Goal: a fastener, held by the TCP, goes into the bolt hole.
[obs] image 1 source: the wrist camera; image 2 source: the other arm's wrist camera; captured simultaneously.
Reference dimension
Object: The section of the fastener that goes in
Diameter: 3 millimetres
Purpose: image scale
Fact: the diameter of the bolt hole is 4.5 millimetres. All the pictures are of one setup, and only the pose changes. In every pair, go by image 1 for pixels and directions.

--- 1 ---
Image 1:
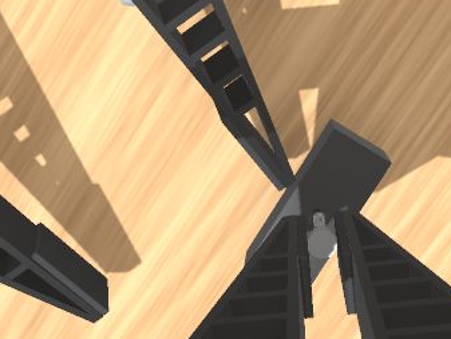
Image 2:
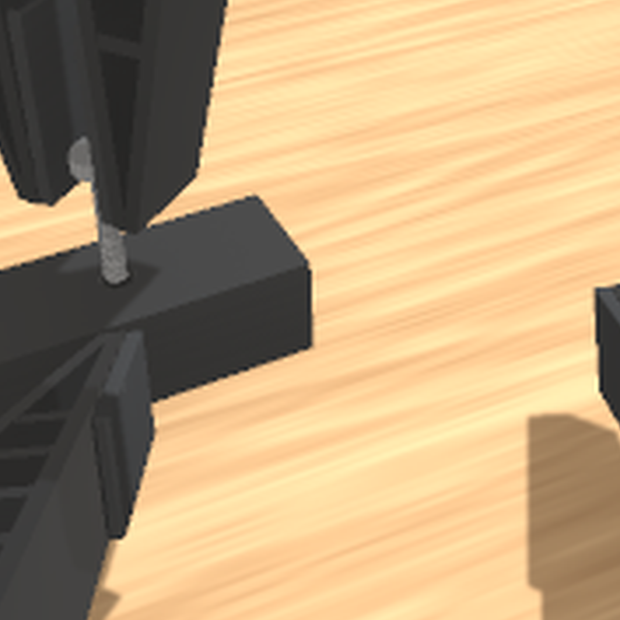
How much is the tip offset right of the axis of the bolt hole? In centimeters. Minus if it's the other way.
+0.02
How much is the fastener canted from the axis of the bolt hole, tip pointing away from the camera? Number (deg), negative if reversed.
0
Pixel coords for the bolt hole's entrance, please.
[317, 217]
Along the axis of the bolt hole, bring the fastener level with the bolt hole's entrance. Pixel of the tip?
[318, 217]

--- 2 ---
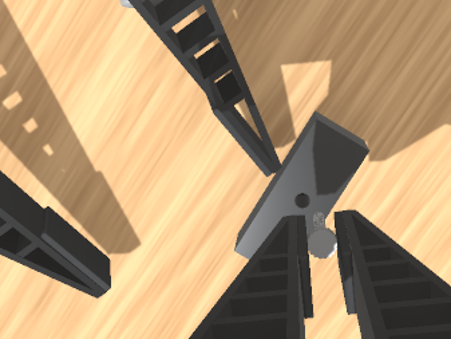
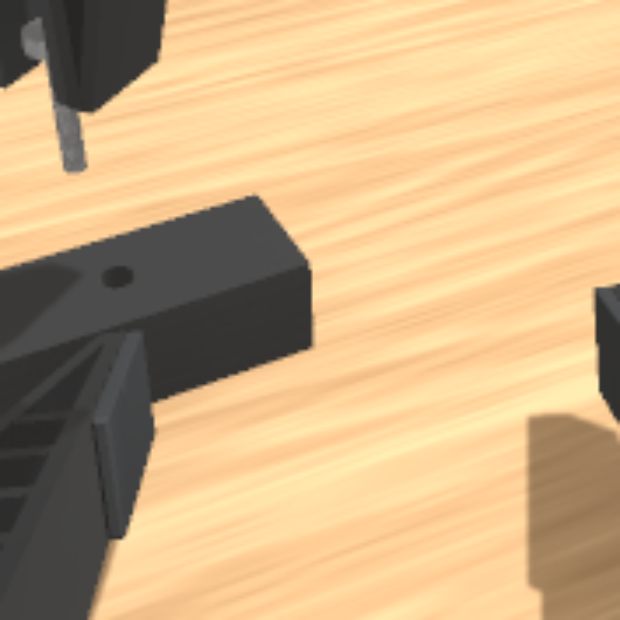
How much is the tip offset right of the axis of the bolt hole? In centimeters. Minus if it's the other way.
+0.40
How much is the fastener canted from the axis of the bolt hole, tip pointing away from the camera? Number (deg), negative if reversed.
0
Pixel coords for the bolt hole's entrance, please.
[302, 200]
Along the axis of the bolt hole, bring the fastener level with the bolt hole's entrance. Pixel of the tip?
[316, 199]
